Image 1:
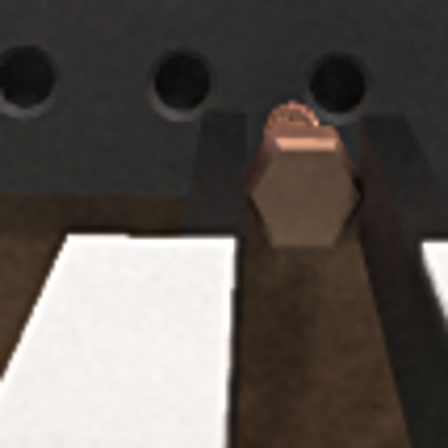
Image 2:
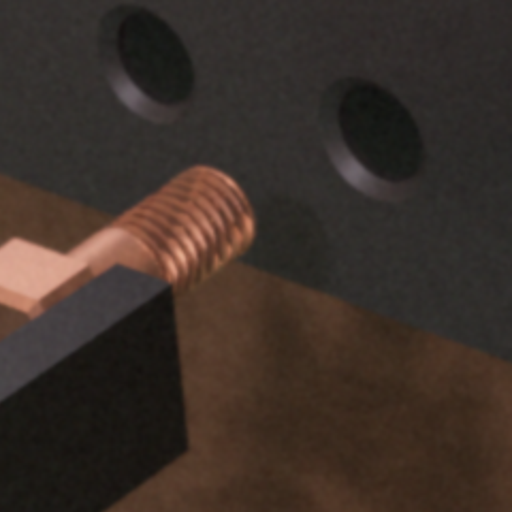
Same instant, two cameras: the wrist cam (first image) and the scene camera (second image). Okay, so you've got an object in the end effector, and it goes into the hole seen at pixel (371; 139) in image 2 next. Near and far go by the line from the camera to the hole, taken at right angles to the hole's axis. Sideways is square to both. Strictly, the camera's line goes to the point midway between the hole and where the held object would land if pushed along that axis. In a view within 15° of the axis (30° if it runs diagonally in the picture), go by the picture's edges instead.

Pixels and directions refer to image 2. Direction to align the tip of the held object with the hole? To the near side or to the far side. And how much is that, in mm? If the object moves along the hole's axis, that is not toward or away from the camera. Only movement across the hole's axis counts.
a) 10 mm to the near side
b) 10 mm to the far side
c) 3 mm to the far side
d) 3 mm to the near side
a

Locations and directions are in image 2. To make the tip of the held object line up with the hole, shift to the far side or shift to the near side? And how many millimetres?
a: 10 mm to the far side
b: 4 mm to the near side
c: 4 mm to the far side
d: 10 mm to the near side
d

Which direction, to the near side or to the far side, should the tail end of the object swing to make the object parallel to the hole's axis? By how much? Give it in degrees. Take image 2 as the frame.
far side, 1°

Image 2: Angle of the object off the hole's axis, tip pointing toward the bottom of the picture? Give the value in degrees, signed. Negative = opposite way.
-1

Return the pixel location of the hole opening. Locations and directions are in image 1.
(338, 88)

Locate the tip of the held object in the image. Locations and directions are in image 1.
(292, 130)

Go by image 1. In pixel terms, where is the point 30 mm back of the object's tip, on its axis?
(304, 191)

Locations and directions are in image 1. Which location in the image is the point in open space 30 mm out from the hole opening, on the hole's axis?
(353, 136)

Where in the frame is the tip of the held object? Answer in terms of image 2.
(218, 209)

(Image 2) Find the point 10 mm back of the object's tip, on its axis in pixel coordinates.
(153, 255)

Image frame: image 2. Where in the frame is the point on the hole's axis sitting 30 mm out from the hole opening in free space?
(172, 276)

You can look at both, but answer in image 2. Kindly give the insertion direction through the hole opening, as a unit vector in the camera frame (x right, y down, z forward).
[0.67, -0.42, 0.61]

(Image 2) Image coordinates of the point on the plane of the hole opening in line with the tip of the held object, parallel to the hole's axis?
(302, 151)

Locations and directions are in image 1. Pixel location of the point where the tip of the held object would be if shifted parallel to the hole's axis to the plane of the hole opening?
(289, 109)
